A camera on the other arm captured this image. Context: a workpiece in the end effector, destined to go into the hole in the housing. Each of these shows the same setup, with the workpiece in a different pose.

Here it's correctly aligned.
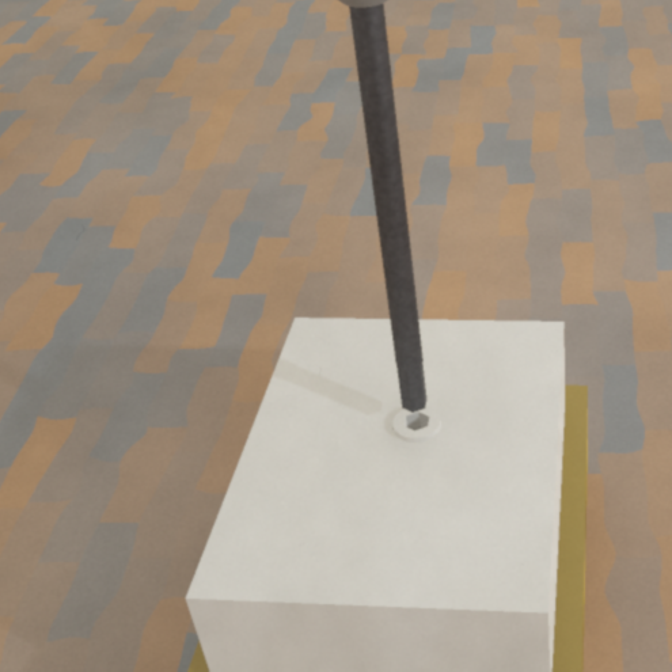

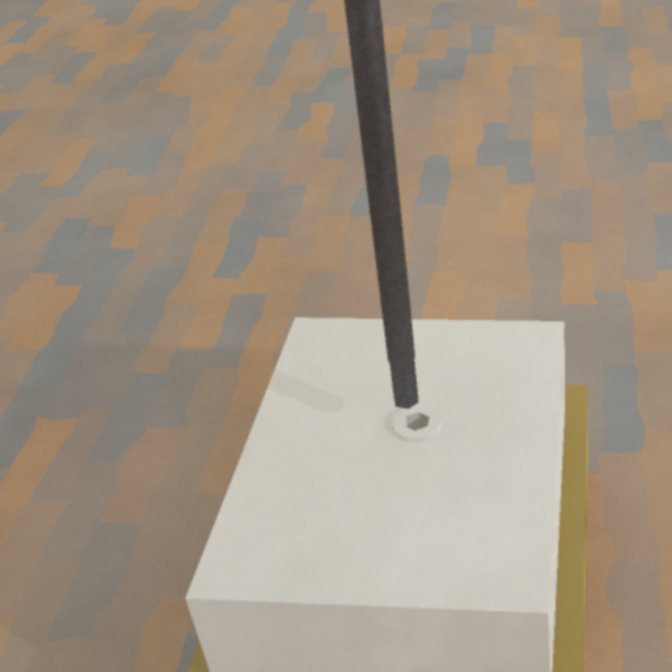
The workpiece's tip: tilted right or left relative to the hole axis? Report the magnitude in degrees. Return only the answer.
left, 1°
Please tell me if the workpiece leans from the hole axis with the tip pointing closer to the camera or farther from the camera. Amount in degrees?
farther, 1°
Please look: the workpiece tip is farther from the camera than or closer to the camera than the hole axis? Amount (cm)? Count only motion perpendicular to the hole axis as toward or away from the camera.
closer, 0.28 cm
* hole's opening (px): [416, 421]
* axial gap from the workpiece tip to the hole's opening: 0.75 cm

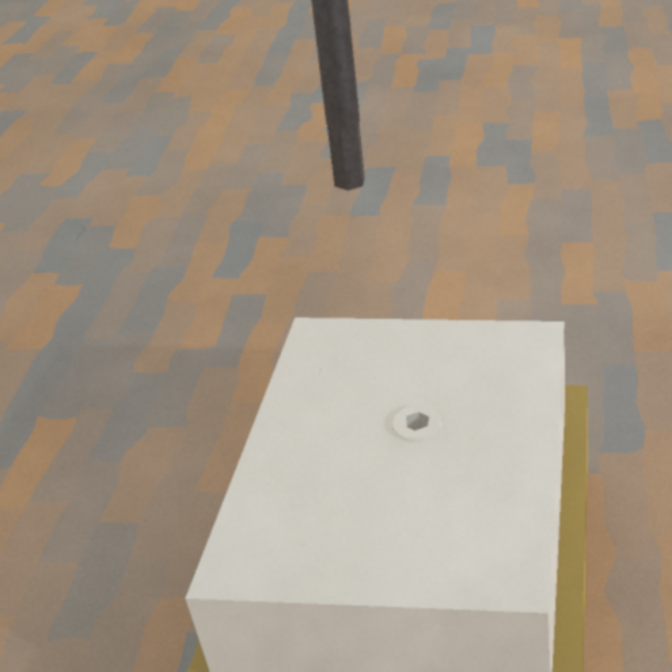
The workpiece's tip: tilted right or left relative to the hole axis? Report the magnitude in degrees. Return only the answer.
left, 2°
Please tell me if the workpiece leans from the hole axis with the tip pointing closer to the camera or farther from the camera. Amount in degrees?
closer, 1°
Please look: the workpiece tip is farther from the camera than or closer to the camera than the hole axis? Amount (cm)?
closer, 0.66 cm
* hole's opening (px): [416, 421]
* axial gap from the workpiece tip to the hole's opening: 5.34 cm

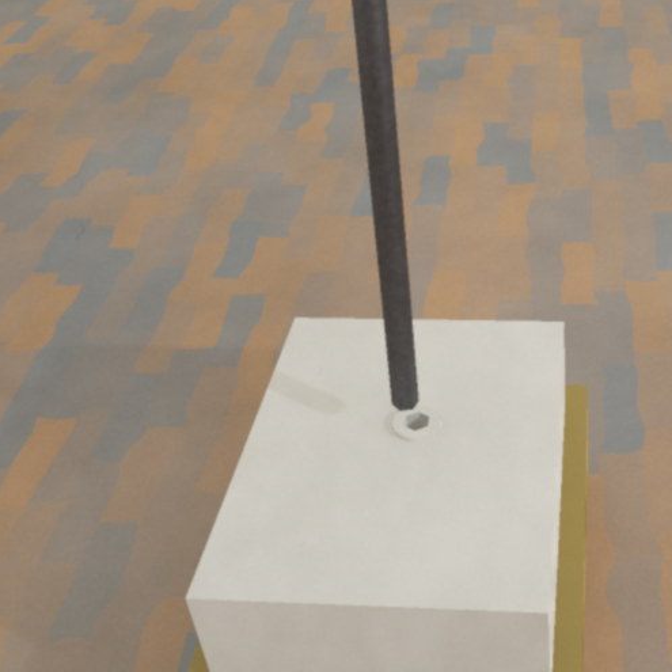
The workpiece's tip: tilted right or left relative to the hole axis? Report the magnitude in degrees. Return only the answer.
left, 2°
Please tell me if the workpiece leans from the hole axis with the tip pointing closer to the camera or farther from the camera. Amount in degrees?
closer, 1°
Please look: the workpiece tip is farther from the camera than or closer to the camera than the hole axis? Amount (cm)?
closer, 0.32 cm
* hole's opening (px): [416, 421]
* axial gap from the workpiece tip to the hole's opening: 0.73 cm

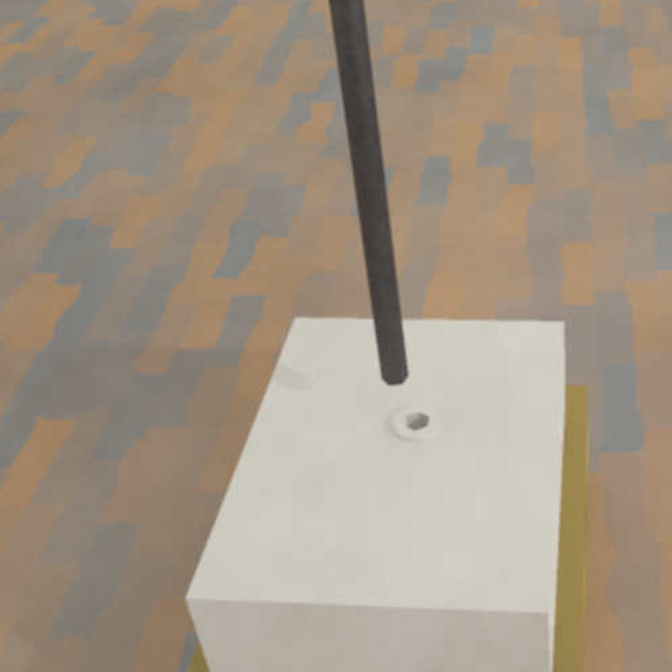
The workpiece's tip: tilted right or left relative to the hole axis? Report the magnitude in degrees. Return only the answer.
0°
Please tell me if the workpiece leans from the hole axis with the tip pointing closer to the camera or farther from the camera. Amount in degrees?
0°
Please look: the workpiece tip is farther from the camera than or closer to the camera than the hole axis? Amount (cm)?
farther, 0.06 cm
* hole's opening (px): [416, 421]
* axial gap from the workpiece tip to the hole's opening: 1.00 cm

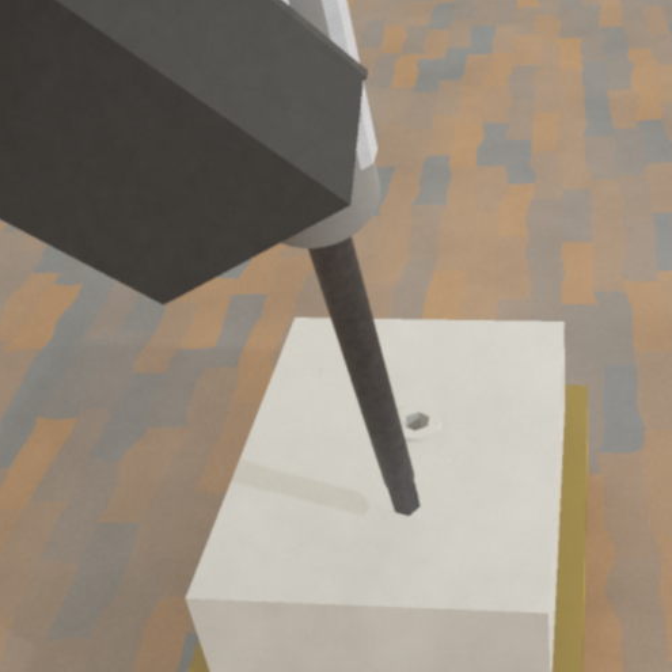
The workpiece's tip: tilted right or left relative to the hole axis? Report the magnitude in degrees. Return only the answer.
right, 3°
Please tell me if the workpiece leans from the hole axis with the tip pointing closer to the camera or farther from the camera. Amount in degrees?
farther, 20°
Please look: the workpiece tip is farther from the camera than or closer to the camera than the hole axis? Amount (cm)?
closer, 2.33 cm
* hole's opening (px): [416, 421]
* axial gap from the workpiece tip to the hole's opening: 0.42 cm

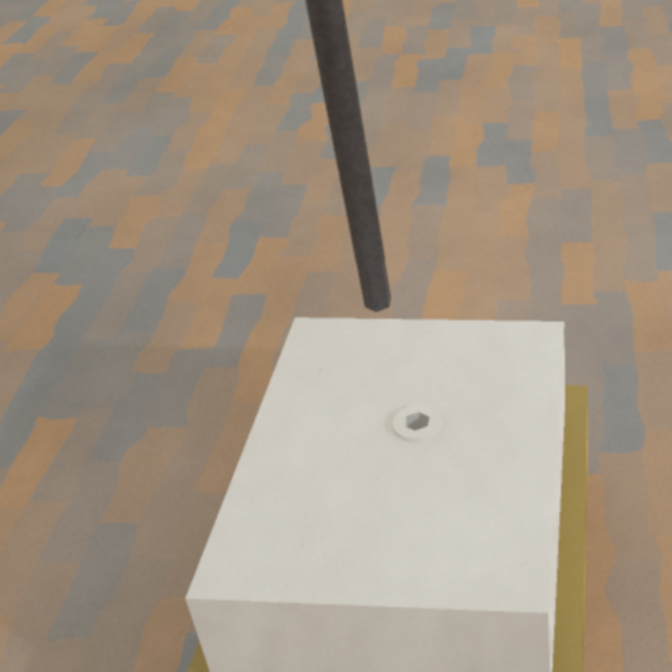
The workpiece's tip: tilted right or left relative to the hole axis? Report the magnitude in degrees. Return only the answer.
right, 2°
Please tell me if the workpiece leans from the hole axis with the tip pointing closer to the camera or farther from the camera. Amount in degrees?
farther, 9°
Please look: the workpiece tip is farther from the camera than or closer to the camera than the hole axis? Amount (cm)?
farther, 0.11 cm
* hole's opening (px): [416, 421]
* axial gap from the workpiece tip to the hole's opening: 2.61 cm

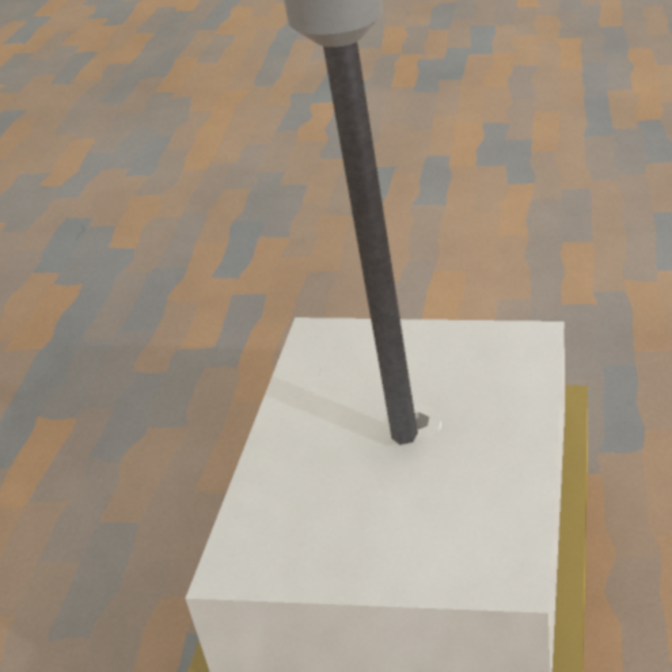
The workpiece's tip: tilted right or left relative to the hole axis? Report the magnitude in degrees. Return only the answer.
right, 1°
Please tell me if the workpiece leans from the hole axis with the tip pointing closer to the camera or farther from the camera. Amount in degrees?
0°
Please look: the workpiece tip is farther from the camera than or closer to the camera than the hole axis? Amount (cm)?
closer, 0.39 cm
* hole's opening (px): [416, 421]
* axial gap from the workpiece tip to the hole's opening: 0.02 cm
